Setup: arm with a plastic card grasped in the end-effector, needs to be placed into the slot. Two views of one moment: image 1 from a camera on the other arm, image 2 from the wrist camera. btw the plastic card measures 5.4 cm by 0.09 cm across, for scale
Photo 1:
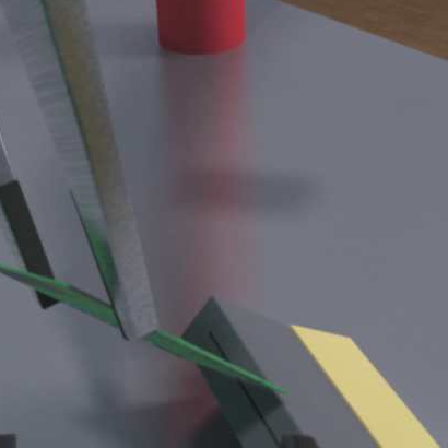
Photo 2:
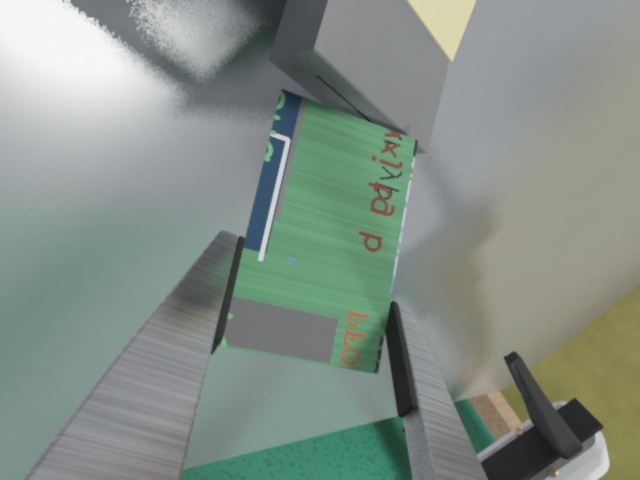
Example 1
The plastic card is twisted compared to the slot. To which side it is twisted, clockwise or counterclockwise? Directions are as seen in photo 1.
Counterclockwise
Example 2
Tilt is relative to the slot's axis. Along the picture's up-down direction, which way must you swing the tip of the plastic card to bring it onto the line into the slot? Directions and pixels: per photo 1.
Upward
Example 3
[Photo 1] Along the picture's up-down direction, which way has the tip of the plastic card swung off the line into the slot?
Downward
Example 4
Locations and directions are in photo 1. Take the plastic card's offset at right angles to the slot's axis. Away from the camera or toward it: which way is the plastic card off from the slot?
away
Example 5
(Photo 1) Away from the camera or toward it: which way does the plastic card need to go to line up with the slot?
toward
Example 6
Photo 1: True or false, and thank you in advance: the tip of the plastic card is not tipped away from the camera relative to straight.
False
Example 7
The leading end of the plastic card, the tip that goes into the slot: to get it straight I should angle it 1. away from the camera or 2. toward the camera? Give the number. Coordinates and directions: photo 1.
2
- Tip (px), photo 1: (228, 372)
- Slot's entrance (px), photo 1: (241, 385)
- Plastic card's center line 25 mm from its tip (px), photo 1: (175, 347)
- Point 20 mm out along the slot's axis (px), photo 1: (196, 369)
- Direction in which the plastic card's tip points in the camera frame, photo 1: [0.70, 0.44, 0.56]
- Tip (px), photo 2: (353, 116)
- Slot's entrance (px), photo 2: (363, 115)
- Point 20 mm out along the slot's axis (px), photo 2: (350, 167)
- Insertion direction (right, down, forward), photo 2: [0.26, -0.96, 0.13]
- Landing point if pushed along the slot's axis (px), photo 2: (354, 108)
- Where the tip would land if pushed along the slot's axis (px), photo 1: (234, 375)
